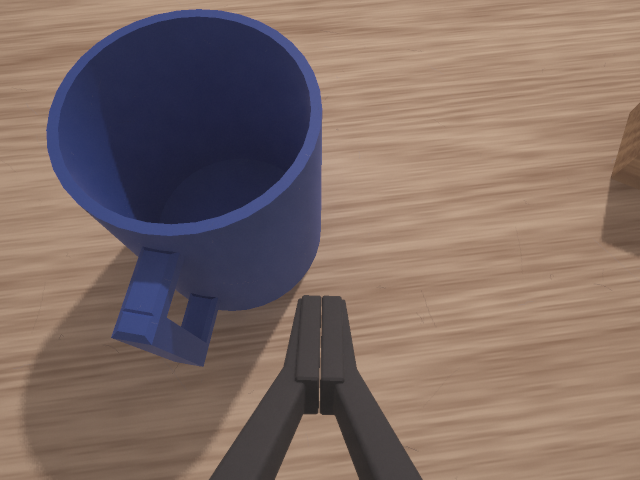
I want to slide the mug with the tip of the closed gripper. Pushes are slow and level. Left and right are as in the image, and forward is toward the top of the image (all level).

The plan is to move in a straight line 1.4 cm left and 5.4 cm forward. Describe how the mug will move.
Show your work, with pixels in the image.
The push goes from (321, 312) to (278, 150).
In the image, it goes mostly up.
The center of mass is at (218, 204). Projected to the push's height, it's at (191, 148).
The push's line passes right of the center of mass.
Pushing up, right of the center of mass, turns it counterclockwise.
Answer: It slides, and turns counterclockwise by about 20° (seen from above).

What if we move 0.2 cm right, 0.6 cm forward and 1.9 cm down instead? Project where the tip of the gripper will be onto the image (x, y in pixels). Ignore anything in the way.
(326, 308)

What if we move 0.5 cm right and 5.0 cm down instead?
(333, 339)

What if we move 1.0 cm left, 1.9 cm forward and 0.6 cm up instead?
(286, 242)

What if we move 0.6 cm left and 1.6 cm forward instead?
(300, 258)
